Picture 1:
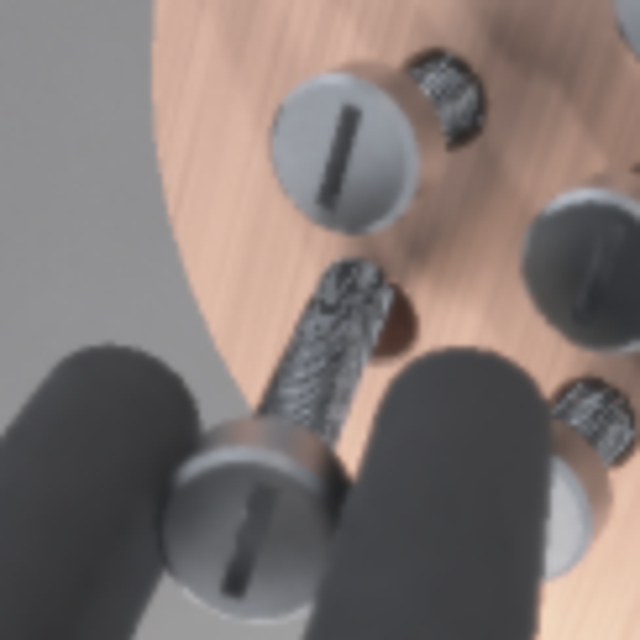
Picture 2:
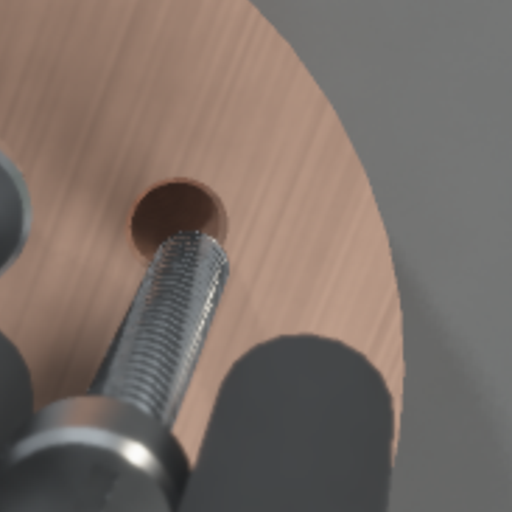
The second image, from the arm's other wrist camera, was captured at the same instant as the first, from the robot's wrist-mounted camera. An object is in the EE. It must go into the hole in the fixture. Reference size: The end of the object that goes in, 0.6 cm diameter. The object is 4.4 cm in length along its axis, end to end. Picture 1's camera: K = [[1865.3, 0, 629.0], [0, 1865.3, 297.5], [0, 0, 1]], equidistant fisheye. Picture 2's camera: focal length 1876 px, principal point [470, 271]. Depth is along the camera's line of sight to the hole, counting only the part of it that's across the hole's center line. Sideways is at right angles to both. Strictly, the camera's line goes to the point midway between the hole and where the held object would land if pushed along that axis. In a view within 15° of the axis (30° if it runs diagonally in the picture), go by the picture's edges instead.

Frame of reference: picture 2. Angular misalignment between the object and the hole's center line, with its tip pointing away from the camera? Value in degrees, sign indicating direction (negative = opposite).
+9

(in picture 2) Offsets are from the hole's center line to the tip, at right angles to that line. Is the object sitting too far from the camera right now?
Yes

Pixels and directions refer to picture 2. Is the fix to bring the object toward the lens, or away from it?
Toward the lens, 3 mm.

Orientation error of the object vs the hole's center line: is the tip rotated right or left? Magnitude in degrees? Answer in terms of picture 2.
Right, 16°

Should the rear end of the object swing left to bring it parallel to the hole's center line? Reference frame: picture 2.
No
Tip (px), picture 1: [354, 289]
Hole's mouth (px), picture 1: [374, 320]
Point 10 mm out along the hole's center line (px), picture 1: [316, 364]
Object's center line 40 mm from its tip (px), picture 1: [262, 509]
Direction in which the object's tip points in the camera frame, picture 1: [0.00, -0.33, 0.94]
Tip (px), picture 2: [192, 265]
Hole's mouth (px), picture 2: [176, 227]
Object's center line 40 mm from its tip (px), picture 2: [95, 491]
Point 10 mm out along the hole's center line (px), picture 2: [201, 269]
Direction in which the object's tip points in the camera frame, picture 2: [0.00, -0.33, 0.94]
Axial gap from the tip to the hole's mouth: 1 mm
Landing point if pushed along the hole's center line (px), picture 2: [189, 261]
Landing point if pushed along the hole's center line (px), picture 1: [360, 285]

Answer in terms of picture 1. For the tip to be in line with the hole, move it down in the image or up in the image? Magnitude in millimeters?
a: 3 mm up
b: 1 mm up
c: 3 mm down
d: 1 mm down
c
